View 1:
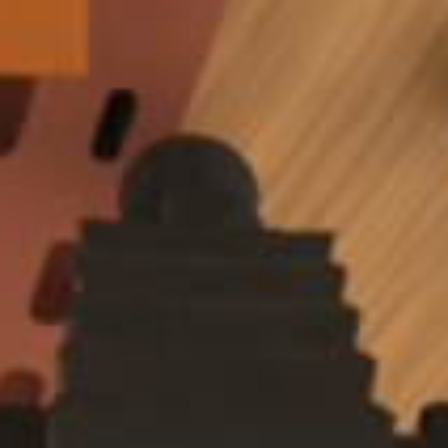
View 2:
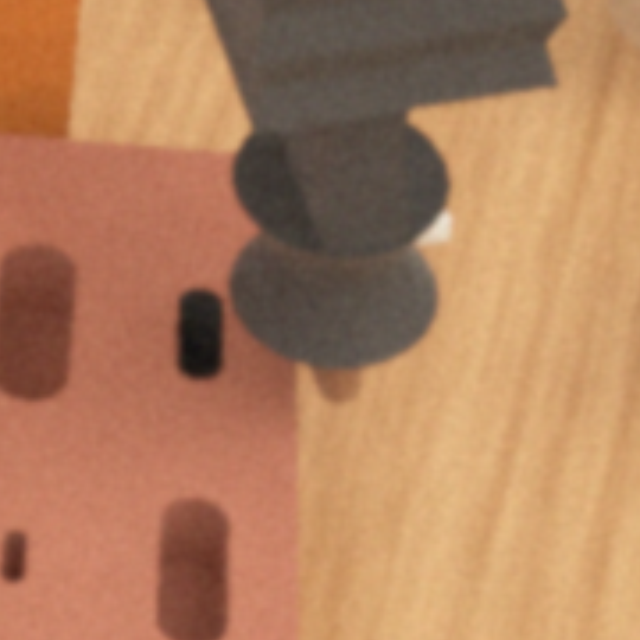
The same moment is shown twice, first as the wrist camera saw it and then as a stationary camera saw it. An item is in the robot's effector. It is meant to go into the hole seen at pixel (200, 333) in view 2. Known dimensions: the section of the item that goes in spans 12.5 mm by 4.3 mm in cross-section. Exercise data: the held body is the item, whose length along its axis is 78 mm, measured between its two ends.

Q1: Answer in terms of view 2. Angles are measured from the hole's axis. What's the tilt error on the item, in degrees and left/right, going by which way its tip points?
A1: 5° right
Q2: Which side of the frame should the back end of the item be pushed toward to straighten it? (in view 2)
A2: Right
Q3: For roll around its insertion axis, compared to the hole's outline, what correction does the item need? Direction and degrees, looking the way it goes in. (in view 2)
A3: Clockwise 14°
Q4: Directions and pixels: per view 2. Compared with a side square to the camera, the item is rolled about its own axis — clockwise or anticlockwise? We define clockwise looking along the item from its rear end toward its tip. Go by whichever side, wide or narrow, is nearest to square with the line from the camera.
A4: anticlockwise
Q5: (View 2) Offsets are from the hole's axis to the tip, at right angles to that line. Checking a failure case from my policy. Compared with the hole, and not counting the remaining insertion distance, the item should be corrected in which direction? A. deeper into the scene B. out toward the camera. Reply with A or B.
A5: A
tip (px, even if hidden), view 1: [187, 171]
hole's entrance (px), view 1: [113, 126]
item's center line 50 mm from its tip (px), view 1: [196, 381]
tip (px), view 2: [328, 360]
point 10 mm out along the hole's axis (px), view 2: [210, 261]
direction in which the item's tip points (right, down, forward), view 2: [0.09, 0.68, 0.73]
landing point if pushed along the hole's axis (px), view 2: [326, 370]
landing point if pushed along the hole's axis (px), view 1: [186, 166]
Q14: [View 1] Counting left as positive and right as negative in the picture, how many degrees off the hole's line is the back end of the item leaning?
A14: 4°
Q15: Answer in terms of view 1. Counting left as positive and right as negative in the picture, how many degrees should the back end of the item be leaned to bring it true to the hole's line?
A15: -4°
